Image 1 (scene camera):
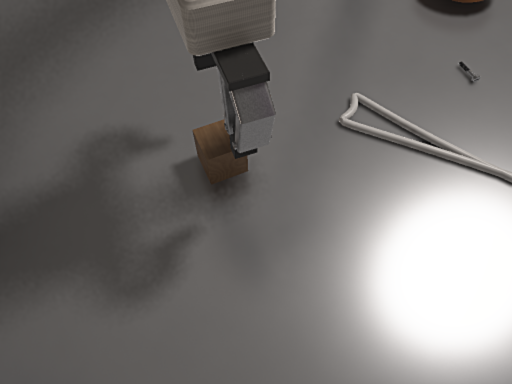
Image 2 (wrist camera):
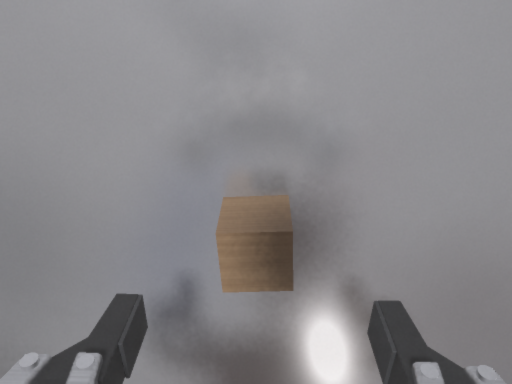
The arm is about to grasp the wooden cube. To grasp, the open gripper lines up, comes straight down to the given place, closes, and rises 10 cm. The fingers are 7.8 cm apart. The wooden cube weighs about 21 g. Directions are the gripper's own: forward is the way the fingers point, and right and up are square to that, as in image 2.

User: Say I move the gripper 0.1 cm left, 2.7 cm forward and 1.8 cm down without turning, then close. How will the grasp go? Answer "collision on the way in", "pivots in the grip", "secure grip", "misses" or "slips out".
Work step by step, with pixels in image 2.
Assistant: Open fingertips: (165, 295) and (345, 300)
Their height above the table: 4.1 cm
Way in: clear.
Between the pads: nothing. They close 0.8 cm short of it.
Answer: misses
